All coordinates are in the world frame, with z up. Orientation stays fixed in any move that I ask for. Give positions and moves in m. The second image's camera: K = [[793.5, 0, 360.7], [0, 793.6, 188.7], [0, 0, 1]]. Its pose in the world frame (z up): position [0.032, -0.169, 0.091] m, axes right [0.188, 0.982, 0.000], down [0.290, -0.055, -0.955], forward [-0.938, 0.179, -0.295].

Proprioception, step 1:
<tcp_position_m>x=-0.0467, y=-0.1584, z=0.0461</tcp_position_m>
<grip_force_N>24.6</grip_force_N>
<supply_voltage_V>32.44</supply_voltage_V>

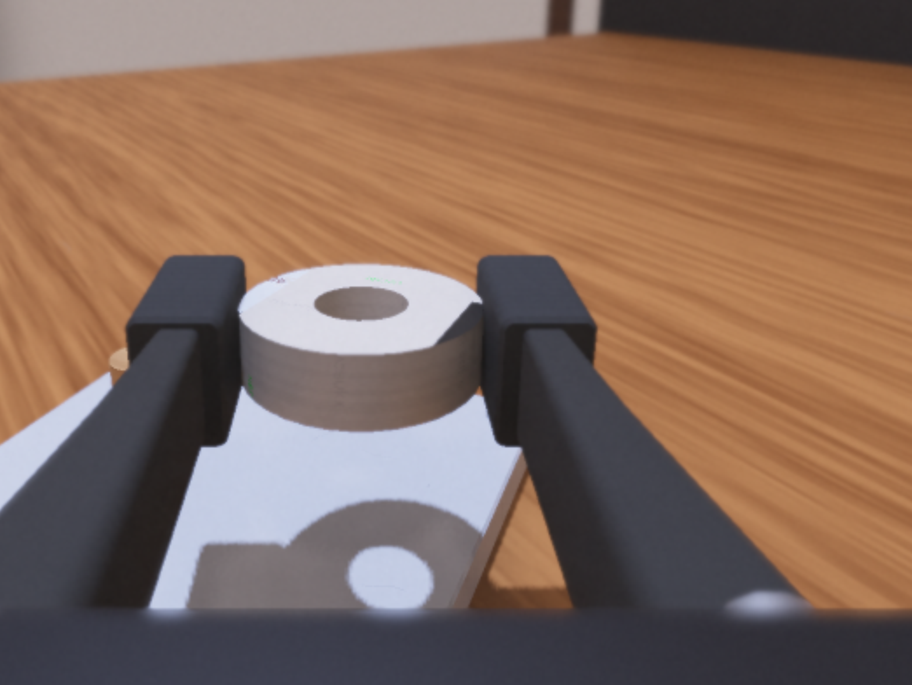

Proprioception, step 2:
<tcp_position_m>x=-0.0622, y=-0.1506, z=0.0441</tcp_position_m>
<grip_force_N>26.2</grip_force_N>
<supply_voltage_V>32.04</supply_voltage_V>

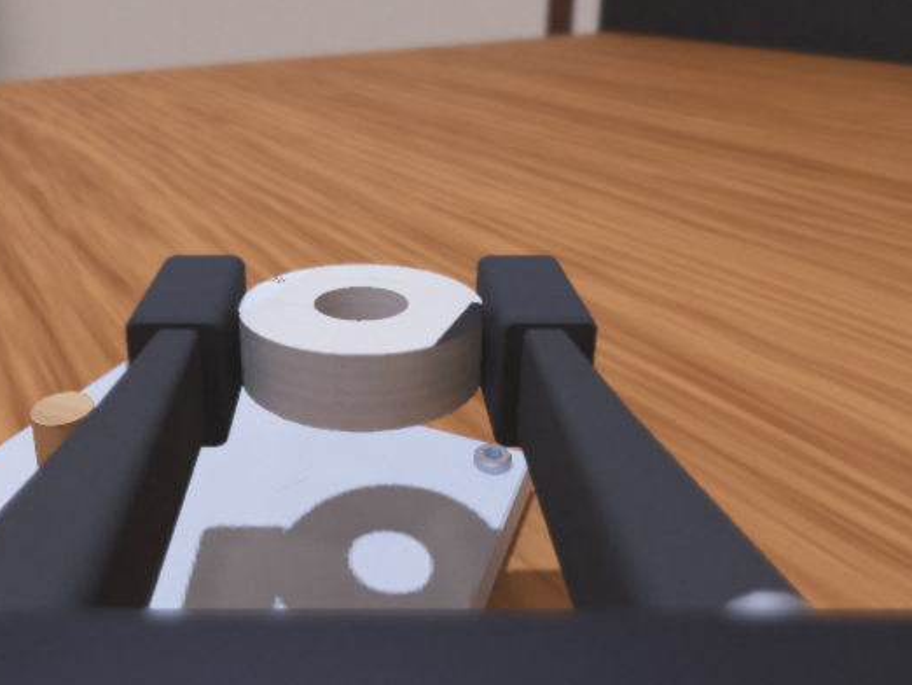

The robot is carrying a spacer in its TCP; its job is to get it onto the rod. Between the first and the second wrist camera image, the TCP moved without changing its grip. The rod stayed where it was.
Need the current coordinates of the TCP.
x=-0.0622, y=-0.1506, z=0.0441
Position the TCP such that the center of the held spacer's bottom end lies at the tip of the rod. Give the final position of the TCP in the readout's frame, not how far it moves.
x=-0.0692, y=-0.1884, z=0.0389
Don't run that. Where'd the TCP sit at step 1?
x=-0.0467, y=-0.1584, z=0.0461
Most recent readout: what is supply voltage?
32.04 V
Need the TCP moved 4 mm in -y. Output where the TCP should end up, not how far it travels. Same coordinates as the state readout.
x=-0.0622, y=-0.1546, z=0.0441
